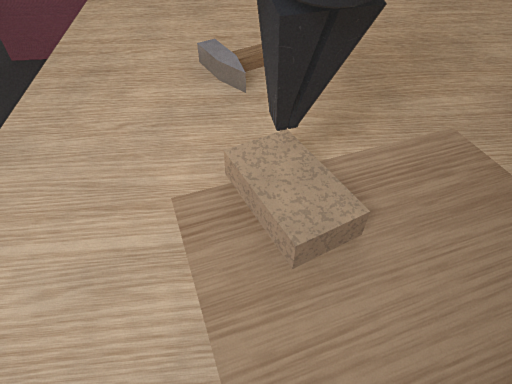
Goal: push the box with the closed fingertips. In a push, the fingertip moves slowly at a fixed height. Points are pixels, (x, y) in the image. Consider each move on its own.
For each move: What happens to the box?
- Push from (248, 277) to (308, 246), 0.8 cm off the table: It slides, and turns counterclockwise by about 20° (seen from above).
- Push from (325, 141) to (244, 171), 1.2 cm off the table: It slides, and turns counterclockwise by about 50° (seen from above).
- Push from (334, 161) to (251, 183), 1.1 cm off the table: It slides, and turns counterclockwise by about 30° (seen from above).
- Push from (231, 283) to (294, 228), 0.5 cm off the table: It slides, and turns counterclockwise by about 20° (seen from above).
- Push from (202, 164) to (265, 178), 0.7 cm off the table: It slides, and turns clockwise by about 20° (seen from above).
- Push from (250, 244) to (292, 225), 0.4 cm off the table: It slides, and turns counterclockwise by about 20° (seen from above).
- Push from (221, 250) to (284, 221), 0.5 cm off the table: It slides, and turns counterclockwise by about 15° (seen from above).
